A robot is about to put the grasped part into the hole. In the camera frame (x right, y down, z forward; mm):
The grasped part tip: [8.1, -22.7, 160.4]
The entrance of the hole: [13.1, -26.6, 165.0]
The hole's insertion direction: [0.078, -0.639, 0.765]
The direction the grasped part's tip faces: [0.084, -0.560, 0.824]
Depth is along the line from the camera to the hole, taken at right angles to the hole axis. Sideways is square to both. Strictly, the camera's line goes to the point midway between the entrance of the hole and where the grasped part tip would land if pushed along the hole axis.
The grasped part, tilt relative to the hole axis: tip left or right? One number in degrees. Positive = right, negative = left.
0

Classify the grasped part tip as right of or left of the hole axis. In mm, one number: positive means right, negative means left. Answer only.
-4.5

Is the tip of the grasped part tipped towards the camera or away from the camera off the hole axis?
away
